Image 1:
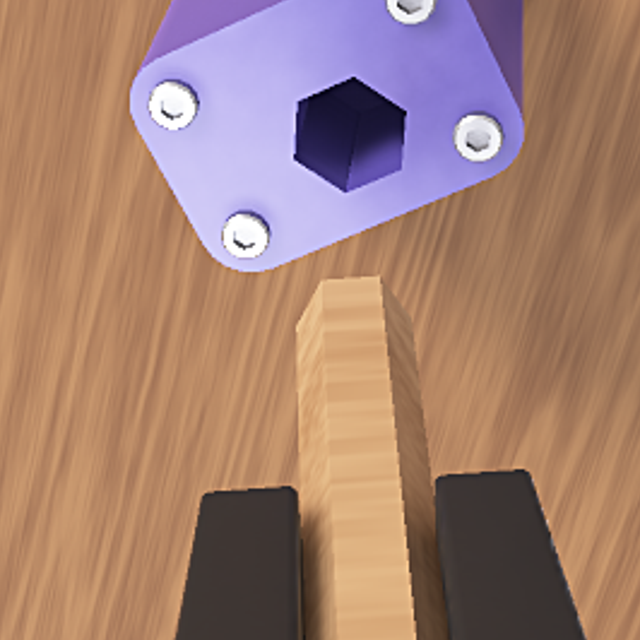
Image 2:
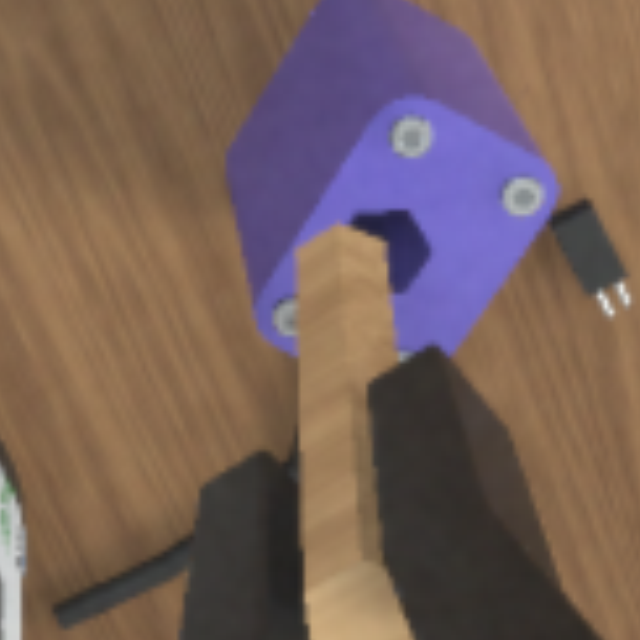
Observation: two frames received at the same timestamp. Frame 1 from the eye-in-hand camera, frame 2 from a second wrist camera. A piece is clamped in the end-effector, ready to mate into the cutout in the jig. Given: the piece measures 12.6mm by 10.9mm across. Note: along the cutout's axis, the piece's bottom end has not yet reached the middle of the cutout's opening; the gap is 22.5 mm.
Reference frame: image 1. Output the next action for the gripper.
Tilt the piece's tail end 6° to the left, pivoting on its tip. Roll it 23° anticlockwise, as seen from its tail end. Move the piece 4 mm to the left and 12 mm toward the viewer. Then slide it straight in.
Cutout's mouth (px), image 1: x=349, y=135
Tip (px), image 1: x=353, y=322
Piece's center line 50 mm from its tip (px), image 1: x=373, y=597
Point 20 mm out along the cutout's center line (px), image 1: x=335, y=206
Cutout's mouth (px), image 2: x=381, y=253
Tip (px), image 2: x=342, y=268
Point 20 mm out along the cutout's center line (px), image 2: x=405, y=322
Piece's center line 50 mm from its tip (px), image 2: x=360, y=514
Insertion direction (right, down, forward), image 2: [-0.14, -0.46, 0.88]
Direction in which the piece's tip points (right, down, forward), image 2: [-0.04, -0.49, 0.87]
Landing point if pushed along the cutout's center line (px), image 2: x=318, y=193
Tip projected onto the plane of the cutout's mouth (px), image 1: x=367, y=235
